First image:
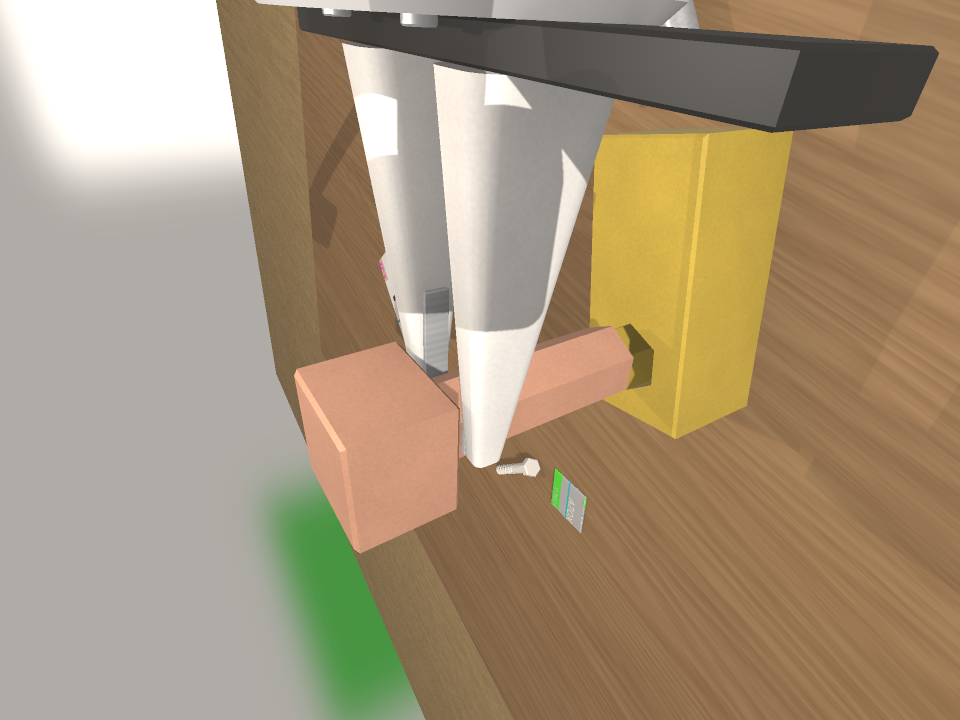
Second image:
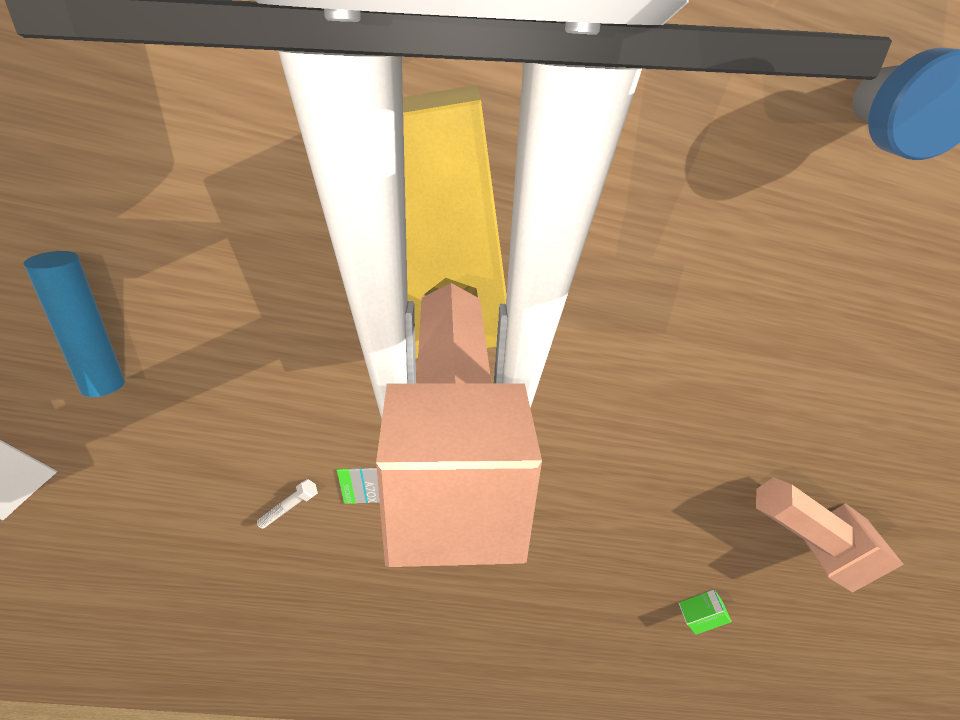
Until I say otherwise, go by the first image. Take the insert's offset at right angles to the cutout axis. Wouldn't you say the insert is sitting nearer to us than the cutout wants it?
Yes
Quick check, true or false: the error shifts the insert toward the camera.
True
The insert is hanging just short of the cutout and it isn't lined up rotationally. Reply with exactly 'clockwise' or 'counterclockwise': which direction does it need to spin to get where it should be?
counterclockwise
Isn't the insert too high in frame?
Yes
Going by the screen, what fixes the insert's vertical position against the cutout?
Bring it lower
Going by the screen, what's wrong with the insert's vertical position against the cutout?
It's high
